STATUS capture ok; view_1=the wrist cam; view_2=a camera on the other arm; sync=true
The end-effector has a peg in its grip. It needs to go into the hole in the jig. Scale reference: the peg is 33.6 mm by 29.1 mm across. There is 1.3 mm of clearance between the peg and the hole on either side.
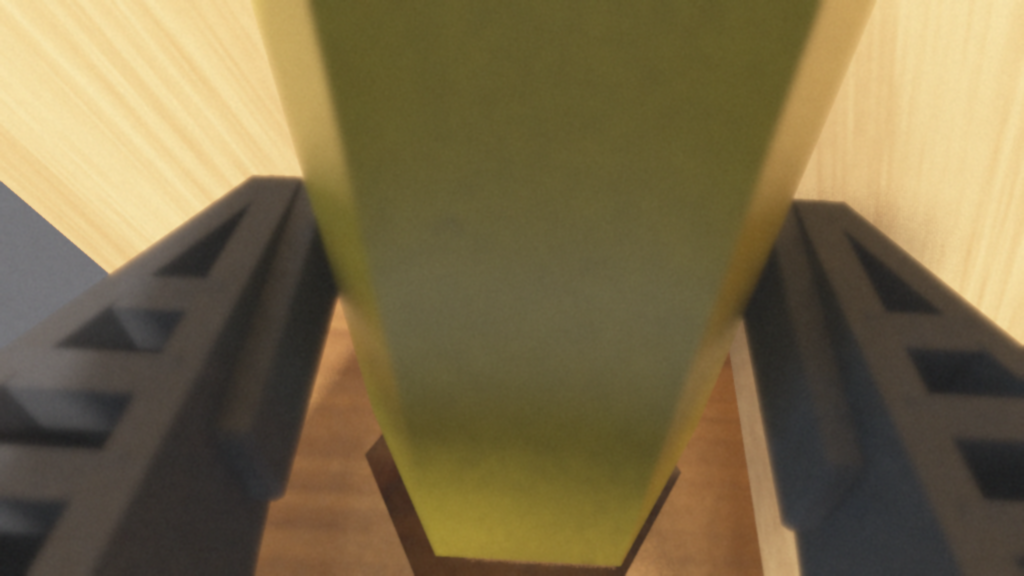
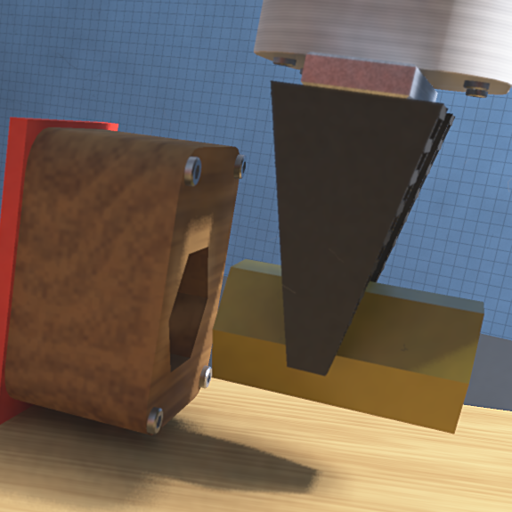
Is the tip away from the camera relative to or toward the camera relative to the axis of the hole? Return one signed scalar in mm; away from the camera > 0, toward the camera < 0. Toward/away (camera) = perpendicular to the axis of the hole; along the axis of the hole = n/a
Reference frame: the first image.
0.0
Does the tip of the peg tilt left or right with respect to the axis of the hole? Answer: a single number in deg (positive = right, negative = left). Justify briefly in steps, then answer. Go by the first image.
Tip at [533, 418]
30 mm back along its center line: [544, 214]
If it were straight, that would be at [547, 215]
The difference has a component of 2.8 px left
At about 14.02 px/mm, that's 2.8 / 14.02 = 0.2 mm
Its back end leans asin(0.2 / 30) = 0° that way
Final answer: 0
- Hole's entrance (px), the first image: [522, 463]
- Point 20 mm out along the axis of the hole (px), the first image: [526, 370]
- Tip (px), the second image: [228, 317]
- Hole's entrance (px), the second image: [189, 308]
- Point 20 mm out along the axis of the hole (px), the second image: [263, 323]
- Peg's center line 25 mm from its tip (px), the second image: [326, 337]
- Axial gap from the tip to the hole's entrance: 11.0 mm
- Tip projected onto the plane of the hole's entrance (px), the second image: [188, 309]
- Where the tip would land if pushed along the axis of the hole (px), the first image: [530, 464]
